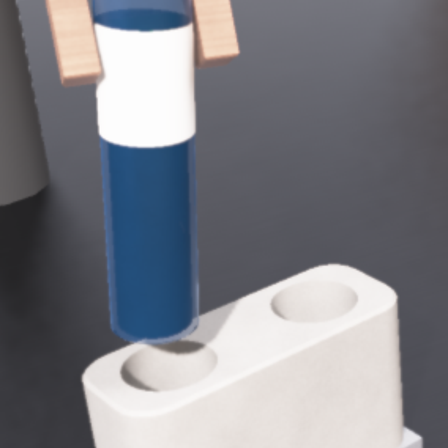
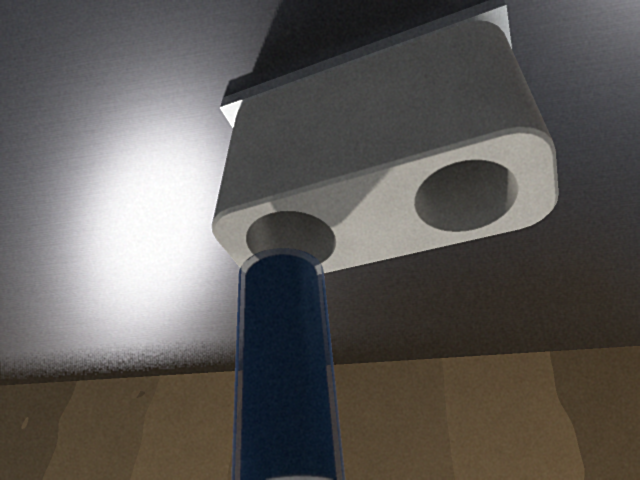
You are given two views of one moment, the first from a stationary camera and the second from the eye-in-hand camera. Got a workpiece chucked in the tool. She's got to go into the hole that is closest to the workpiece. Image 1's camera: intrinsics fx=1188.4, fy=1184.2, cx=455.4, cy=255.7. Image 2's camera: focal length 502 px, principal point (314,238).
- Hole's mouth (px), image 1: (169,365)
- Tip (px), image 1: (155,325)
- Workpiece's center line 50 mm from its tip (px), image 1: (148,156)
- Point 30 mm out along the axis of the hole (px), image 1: (154,270)
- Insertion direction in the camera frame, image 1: [0.02, 0.89, 0.46]
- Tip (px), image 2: (281,272)
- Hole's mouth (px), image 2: (291,242)
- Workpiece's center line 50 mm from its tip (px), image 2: (287,458)
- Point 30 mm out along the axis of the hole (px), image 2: (284,330)
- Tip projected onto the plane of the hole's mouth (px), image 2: (284,238)
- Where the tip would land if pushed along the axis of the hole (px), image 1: (161,363)
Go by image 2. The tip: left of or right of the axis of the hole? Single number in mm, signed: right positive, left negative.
-2
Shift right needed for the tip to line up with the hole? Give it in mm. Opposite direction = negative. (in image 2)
2
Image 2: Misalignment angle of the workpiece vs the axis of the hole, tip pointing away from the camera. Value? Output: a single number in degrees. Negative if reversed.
0.8
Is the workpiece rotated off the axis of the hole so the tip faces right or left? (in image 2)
Left
